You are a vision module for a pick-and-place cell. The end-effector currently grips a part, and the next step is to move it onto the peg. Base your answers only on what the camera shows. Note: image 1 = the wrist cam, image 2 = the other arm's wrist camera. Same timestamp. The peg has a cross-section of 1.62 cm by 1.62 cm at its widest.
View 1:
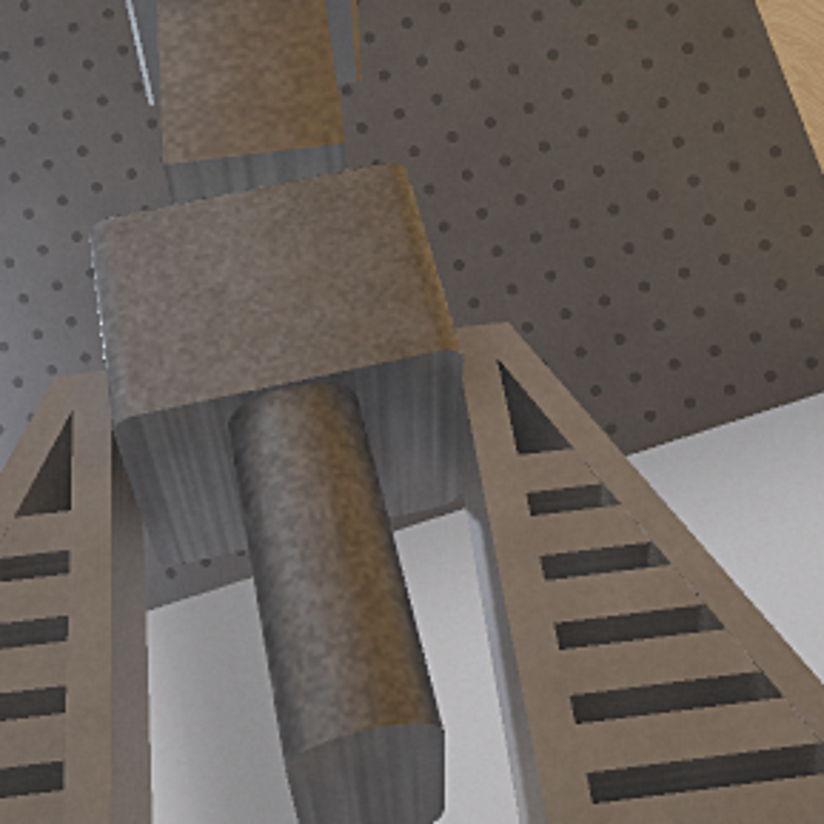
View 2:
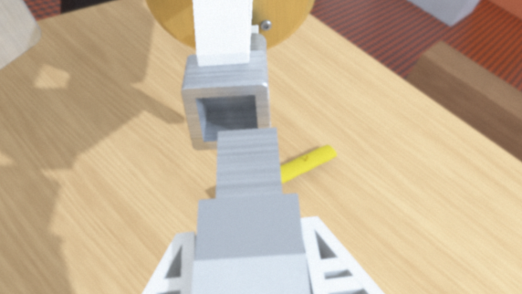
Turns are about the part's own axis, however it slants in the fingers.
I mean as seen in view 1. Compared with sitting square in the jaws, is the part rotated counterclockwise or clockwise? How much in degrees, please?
0 deg
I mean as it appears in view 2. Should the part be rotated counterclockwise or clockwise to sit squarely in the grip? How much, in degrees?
0 deg
